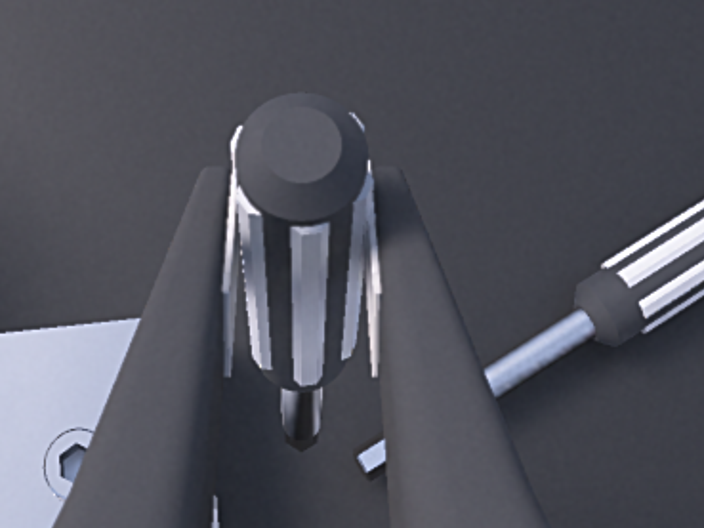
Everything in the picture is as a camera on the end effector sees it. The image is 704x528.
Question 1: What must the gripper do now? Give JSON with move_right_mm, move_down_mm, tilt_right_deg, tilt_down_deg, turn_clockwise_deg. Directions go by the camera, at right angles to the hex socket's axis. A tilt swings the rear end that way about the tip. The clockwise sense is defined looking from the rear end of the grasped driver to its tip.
{"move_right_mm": -41.2, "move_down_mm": 4.4, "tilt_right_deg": 3, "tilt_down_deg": 5, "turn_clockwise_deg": -7}
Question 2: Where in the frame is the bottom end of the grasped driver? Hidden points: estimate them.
(301, 432)
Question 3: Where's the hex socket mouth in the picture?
(76, 463)
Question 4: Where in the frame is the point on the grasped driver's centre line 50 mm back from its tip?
(301, 358)
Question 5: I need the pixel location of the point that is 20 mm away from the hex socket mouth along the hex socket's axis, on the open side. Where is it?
(67, 449)
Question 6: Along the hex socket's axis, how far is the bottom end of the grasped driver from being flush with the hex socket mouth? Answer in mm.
Can't tell exactly when looking along the axis: roughly 0 to 22 mm. A side view would help.
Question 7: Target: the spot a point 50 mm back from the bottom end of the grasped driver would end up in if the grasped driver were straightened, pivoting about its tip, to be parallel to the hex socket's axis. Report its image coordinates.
(319, 386)
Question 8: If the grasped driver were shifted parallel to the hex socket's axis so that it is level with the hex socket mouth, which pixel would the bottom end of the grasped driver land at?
(299, 439)
